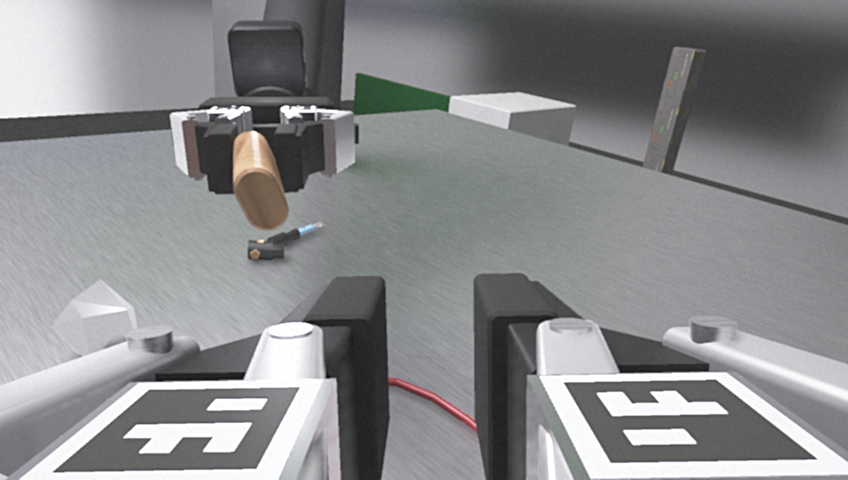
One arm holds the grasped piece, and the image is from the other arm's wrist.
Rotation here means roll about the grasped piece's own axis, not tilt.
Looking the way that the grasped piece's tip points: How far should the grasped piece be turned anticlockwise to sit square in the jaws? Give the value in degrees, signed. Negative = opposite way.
20
